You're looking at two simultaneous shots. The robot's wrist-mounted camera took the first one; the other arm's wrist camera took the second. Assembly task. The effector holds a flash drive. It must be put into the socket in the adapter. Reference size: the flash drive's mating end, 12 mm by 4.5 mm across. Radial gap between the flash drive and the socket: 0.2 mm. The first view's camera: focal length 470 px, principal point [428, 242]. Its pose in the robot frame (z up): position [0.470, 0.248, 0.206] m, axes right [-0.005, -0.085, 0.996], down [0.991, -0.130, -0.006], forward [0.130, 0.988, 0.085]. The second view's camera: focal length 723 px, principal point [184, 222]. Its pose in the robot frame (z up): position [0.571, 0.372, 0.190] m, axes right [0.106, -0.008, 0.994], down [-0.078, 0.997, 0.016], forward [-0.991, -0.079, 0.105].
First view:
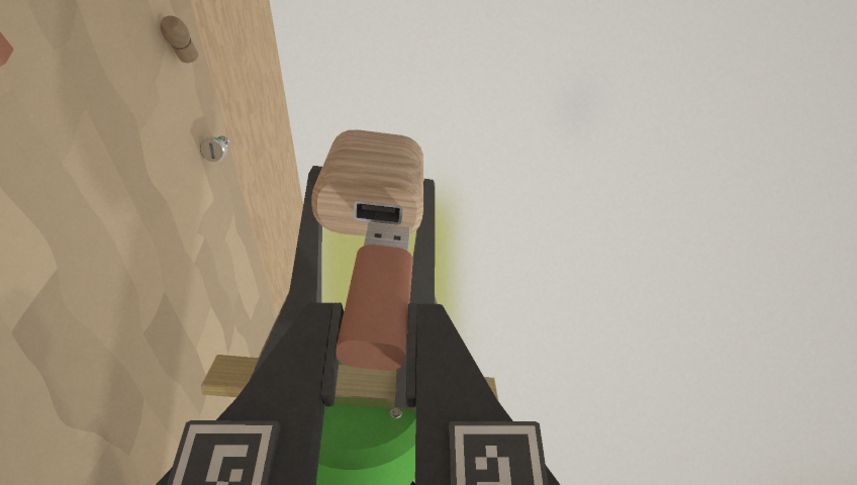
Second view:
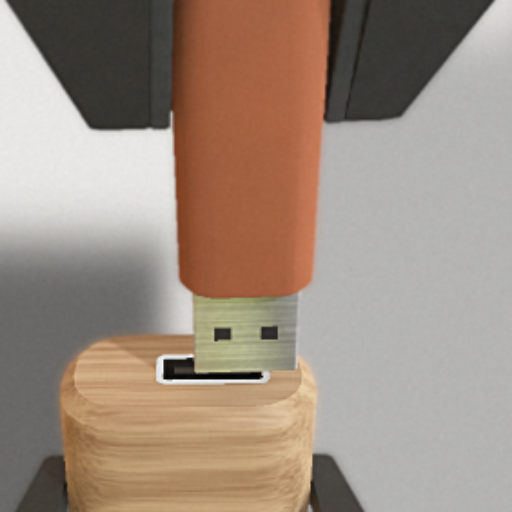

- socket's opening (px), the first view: [377, 212]
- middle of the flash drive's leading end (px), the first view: [388, 230]
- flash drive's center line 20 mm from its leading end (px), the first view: [381, 279]
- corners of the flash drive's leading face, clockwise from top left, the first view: [368, 221], [410, 226], [409, 238], [367, 234]
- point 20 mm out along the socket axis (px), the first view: [371, 252]
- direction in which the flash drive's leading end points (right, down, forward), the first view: [0.03, -0.64, 0.77]
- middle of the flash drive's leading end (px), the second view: [244, 360]
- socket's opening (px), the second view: [212, 368]
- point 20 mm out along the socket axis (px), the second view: [213, 221]
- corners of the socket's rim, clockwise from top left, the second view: [163, 358], [259, 357], [263, 379], [162, 380]
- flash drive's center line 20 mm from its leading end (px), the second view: [245, 212]
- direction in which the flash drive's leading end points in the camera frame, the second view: [0.03, 0.88, 0.47]
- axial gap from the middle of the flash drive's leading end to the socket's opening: 3.3 mm
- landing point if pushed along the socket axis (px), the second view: [243, 384]
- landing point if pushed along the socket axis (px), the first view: [389, 224]

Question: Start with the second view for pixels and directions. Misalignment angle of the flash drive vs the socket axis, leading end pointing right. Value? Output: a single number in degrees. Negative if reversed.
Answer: 1

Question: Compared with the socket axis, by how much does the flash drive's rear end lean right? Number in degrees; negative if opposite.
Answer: -1

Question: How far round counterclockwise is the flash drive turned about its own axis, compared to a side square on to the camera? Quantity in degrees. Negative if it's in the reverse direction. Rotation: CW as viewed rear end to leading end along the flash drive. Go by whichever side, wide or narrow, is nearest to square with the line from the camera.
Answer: 5

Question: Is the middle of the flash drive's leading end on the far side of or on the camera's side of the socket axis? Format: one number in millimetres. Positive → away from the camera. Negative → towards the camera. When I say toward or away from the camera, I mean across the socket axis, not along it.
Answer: -3.1

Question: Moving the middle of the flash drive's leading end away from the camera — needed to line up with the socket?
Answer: yes

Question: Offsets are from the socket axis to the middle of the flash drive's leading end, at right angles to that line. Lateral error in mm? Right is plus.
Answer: 3.9 mm

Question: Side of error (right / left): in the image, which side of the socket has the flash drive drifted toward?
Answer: Right

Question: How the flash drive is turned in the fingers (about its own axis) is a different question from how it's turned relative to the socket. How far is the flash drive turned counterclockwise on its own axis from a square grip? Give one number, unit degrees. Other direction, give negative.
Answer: -6

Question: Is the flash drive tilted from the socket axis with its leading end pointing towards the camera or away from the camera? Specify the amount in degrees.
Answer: 6 degrees away

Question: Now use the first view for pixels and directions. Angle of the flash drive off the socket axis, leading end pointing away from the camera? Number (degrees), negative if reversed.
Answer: -6

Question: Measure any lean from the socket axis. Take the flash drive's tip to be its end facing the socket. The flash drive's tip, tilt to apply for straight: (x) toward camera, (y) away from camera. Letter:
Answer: y

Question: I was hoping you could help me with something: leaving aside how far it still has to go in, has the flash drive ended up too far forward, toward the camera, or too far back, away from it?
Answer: back

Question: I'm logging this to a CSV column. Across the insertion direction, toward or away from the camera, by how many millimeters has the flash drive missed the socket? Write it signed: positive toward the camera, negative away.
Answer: -3.2
